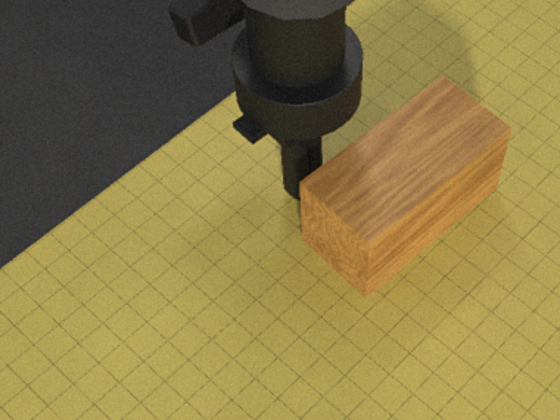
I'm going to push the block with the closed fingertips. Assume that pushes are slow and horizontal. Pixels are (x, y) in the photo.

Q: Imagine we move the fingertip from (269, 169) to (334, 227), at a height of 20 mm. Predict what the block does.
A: It slides, and turns counterclockwise by about 15° (seen from above).
